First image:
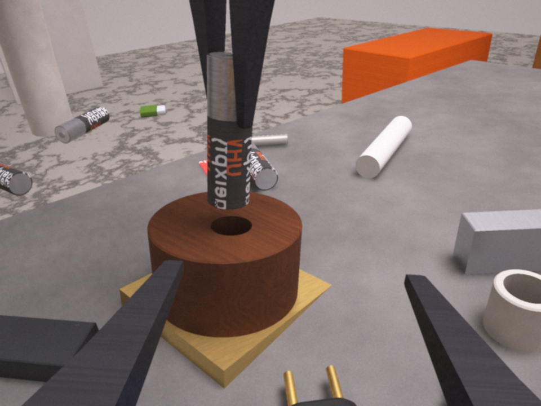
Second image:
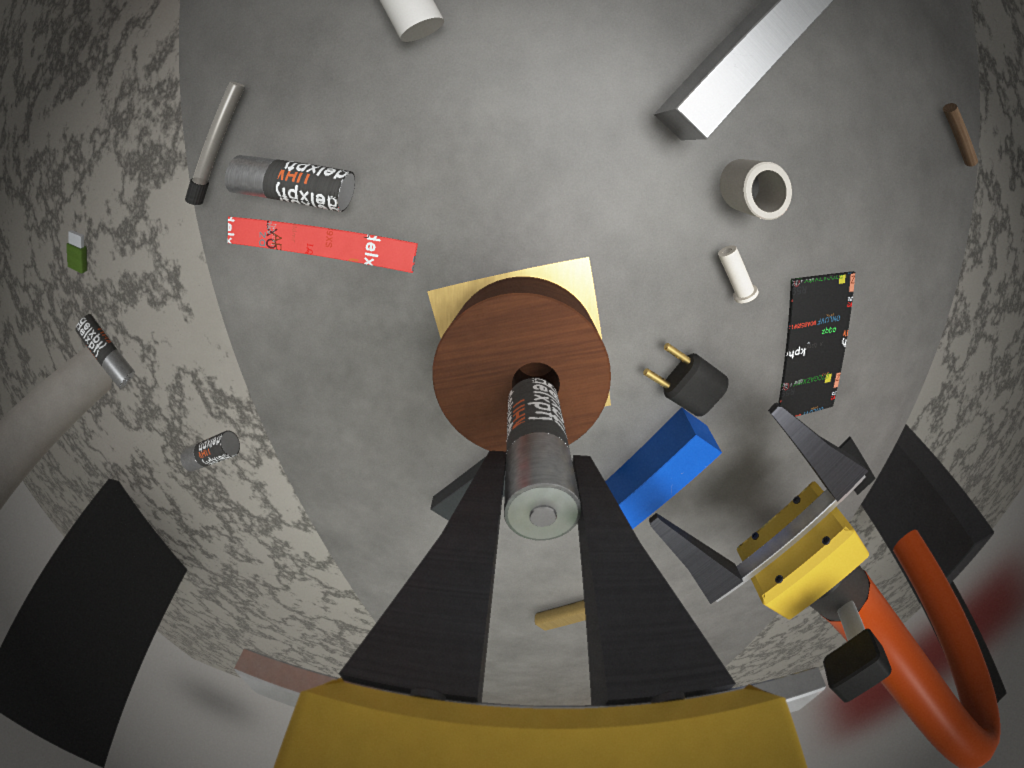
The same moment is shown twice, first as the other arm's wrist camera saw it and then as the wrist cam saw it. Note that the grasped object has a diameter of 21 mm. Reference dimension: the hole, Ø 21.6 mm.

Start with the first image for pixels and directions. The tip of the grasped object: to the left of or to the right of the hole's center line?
left

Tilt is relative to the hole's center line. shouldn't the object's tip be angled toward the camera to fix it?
yes

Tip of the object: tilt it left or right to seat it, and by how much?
Right by 2°

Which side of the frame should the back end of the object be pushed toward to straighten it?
Left

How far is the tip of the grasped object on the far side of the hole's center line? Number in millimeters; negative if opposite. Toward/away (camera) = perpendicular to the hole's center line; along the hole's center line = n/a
0

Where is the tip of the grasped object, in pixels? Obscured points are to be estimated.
(228, 200)

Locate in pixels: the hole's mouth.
(231, 225)

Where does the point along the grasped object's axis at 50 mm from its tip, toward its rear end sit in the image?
(230, 101)

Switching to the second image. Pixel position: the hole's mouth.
(535, 384)

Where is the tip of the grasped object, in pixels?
(533, 401)

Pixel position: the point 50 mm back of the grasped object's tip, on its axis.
(539, 471)

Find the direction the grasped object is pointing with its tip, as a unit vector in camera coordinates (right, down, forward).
[0.00, -0.41, 0.91]

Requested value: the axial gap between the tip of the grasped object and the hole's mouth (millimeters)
14 mm

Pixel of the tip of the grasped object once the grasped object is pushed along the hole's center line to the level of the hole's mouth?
(533, 386)

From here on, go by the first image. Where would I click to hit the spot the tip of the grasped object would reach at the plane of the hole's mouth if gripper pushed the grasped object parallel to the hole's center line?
(228, 225)

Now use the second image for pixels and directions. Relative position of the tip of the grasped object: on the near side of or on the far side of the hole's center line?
far side

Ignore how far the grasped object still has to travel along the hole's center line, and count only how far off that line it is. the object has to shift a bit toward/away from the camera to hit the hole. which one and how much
toward, 1 mm
